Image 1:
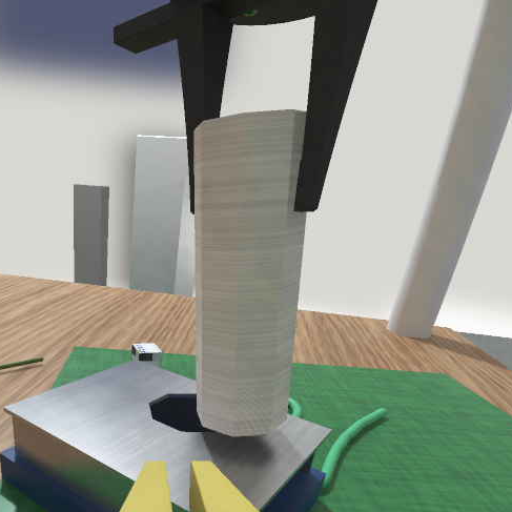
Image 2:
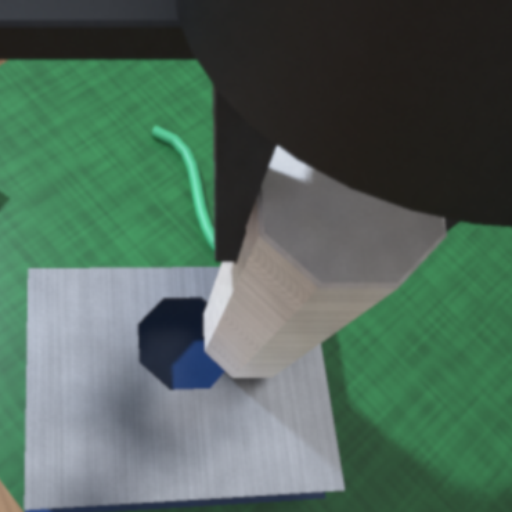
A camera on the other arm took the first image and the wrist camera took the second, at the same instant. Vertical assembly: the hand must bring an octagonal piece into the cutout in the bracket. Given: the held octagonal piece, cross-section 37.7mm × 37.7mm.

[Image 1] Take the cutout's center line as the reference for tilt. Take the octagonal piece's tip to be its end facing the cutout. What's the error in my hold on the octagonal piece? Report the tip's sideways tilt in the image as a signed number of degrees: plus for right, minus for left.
7°
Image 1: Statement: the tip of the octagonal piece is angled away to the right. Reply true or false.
true
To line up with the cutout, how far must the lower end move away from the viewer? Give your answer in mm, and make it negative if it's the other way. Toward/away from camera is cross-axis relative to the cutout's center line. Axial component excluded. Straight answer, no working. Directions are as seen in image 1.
10.6
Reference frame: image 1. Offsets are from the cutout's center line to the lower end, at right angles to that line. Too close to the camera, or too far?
Too close.
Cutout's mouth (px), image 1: (190, 411)
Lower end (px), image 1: (240, 416)
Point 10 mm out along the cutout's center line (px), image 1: (193, 393)
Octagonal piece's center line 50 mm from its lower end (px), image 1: (244, 307)
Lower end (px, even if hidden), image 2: (249, 333)
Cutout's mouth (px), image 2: (186, 341)
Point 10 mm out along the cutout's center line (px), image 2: (190, 334)
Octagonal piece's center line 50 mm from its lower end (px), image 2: (277, 295)
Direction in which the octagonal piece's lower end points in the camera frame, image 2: [0.00, 0.24, 0.97]
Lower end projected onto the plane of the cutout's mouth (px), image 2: (245, 338)
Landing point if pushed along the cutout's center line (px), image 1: (237, 429)
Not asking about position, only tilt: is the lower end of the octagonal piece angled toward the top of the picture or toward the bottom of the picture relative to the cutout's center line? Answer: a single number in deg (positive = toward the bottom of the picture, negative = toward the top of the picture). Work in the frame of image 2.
-4
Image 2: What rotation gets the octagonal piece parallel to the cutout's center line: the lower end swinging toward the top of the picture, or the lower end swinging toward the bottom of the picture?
Down
